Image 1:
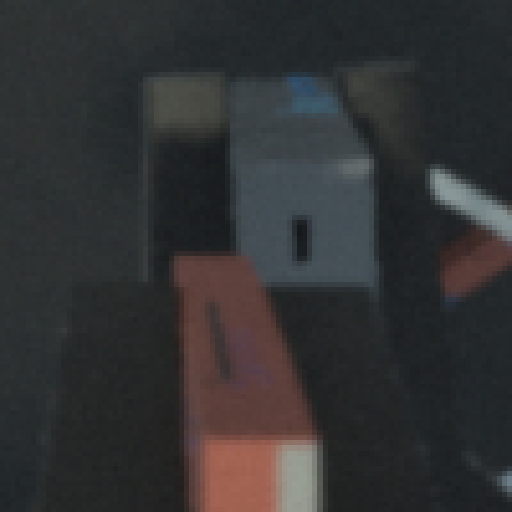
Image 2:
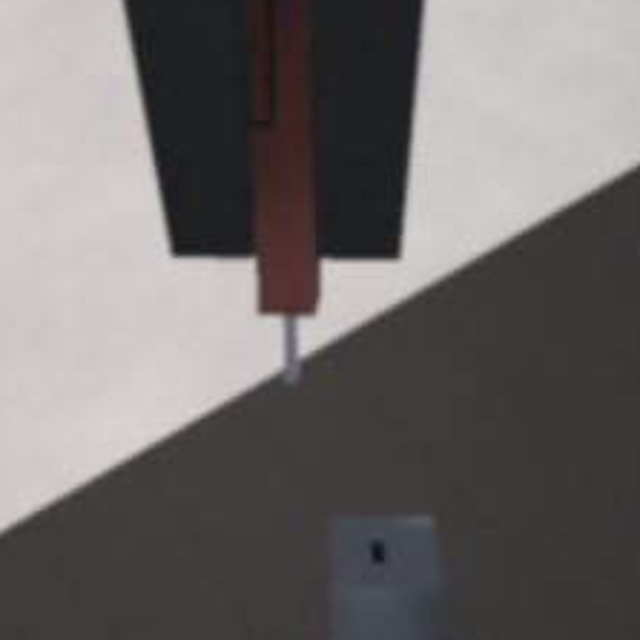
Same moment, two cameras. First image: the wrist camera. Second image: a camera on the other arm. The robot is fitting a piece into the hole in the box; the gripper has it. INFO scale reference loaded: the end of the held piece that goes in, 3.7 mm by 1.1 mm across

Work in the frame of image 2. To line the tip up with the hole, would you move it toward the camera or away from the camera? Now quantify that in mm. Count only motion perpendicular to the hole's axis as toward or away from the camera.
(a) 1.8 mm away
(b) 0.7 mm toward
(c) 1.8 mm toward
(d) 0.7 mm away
c
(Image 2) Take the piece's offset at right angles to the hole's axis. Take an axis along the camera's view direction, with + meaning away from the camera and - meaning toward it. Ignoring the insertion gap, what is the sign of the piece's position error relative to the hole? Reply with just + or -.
+
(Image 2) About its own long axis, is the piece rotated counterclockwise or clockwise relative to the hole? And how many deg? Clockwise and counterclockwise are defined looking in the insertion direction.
Hard to tell from this view: somewhere between 20° clockwise and 10° counterclockwise. A closer look or another angle would help.
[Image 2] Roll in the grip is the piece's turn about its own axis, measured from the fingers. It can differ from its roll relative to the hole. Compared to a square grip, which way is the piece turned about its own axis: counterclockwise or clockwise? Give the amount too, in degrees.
Can't tell exactly from this view: somewhere between 13° clockwise and 16° counterclockwise. I'd look again from closer, or from another side.
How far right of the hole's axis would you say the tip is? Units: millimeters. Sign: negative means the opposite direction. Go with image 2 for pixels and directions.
-9.0
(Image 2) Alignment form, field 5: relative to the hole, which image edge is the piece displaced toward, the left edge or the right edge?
Left edge
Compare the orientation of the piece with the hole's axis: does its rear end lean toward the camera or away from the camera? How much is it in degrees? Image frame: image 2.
Away, 7°
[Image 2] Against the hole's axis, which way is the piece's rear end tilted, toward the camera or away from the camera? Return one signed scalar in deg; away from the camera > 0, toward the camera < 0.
7
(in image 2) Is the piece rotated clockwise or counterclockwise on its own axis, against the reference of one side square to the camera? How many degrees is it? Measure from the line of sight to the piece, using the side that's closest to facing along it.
Hard to tell from this view: somewhere between 21° clockwise and 13° counterclockwise. A closer look or another angle would help.
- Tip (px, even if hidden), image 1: [209, 294]
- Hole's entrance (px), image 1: [301, 239]
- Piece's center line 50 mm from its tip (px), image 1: [251, 485]
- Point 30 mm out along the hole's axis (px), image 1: [341, 359]
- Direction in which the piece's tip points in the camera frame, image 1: [0.00, -0.02, 1.00]
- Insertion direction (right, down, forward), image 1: [-0.01, -0.14, 0.99]
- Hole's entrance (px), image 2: [377, 552]
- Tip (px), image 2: [291, 377]
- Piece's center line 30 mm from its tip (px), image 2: [287, 53]
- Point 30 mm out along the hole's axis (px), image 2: [386, 283]
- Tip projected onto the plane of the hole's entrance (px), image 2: [293, 541]
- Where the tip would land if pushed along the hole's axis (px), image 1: [198, 223]
